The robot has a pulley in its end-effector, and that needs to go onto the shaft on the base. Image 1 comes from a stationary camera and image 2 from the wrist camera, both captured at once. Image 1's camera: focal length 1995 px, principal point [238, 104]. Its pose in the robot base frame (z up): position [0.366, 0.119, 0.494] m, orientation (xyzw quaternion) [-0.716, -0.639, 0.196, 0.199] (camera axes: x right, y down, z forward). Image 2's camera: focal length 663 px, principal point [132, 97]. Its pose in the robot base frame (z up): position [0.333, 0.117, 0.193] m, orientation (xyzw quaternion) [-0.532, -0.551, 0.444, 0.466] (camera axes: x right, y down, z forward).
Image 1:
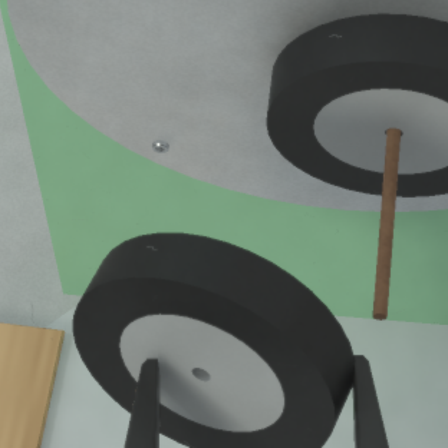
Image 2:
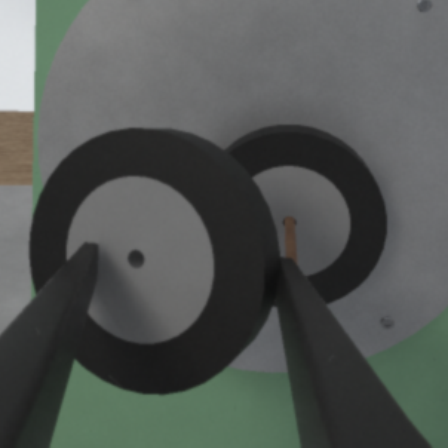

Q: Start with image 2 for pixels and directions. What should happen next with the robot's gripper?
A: Swing the pulley's rear end 16.8° right and 9.1° away from the camera, pivoting on its leading end. Move the pulley 3.13 cm right and 0.63 cm away from the camera. Then push it straight on.
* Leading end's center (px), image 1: [225, 326]
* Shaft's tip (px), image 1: [379, 316]
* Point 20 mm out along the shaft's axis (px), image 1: [373, 406]
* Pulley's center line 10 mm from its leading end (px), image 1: [206, 364]
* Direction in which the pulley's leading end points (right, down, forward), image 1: [0.38, -0.68, 0.63]
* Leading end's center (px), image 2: [160, 249]
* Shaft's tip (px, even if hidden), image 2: [292, 287]
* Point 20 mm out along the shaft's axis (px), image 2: [295, 328]
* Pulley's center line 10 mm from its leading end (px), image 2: [141, 256]
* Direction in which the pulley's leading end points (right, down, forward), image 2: [0.46, 0.05, 0.89]
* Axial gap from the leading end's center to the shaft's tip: 0.97 cm
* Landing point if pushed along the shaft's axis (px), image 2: [167, 234]
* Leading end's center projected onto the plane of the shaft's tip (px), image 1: [230, 283]
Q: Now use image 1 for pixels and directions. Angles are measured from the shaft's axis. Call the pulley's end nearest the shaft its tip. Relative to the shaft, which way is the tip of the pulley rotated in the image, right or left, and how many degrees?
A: Right, 16.3 degrees
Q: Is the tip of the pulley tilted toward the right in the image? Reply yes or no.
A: yes
